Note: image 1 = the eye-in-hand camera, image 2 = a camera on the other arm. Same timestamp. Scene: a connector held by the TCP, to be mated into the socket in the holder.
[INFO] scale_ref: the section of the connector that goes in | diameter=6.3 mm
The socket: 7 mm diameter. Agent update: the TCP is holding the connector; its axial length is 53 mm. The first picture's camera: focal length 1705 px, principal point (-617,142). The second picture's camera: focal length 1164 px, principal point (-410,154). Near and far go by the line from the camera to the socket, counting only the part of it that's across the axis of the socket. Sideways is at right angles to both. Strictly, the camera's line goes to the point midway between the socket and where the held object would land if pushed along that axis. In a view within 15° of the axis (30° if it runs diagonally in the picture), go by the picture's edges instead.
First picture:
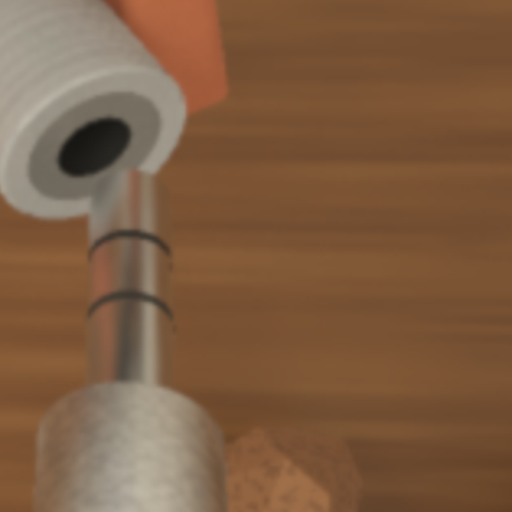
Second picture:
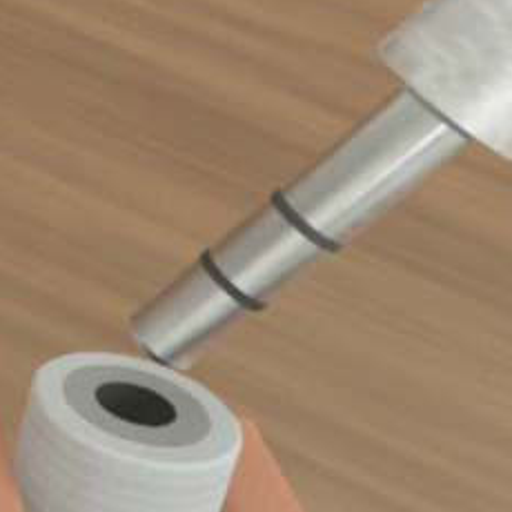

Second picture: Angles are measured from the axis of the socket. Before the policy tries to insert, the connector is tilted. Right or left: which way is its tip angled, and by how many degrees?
Left, 29 degrees
